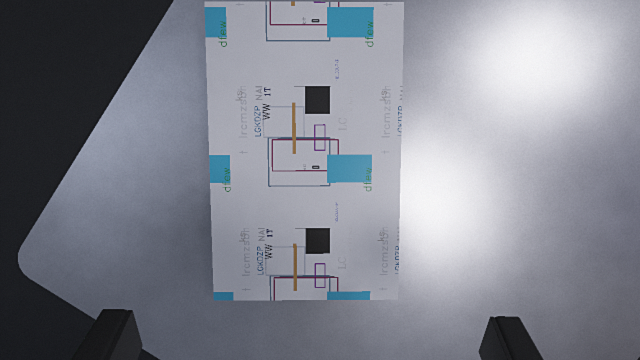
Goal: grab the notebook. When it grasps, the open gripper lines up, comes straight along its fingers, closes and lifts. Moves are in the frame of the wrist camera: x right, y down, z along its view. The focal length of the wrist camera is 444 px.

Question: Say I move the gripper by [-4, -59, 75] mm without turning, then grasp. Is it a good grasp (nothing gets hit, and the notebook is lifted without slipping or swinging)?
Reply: Yes.

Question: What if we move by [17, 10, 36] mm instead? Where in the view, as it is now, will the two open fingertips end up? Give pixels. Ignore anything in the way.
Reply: [218, 321] and [492, 327]

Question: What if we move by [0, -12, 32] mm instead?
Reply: [174, 266] and [453, 272]
